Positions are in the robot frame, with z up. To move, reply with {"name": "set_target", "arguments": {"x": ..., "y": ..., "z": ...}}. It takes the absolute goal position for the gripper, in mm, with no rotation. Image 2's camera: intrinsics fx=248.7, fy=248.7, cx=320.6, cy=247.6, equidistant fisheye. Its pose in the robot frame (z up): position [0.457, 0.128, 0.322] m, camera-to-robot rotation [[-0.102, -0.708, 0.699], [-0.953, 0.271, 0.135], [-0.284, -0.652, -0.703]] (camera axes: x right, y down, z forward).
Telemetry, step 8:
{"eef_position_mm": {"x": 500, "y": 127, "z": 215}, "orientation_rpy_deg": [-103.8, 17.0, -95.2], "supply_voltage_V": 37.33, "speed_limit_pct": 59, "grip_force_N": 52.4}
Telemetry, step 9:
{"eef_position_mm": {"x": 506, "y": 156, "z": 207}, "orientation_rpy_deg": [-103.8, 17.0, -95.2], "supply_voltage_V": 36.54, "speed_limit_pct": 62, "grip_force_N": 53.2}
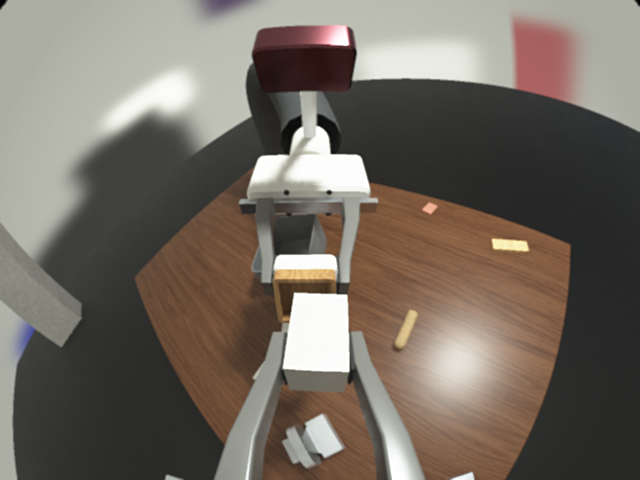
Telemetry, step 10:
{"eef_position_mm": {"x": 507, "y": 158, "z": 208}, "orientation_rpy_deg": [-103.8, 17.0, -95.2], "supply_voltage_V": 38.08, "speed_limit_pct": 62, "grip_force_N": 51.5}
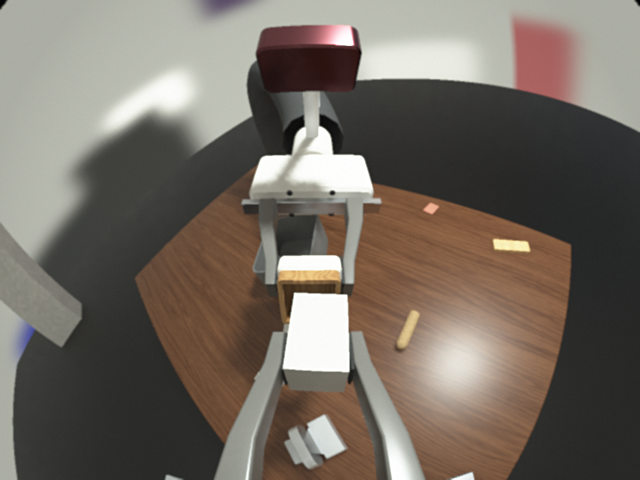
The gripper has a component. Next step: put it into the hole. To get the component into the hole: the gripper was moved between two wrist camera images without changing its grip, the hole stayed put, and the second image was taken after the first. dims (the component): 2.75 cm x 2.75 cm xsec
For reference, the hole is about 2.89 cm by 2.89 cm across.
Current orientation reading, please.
[-103.8, 17.0, -95.2]

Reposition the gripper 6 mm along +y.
{"name": "set_target", "arguments": {"x": 507, "y": 164, "z": 208}}
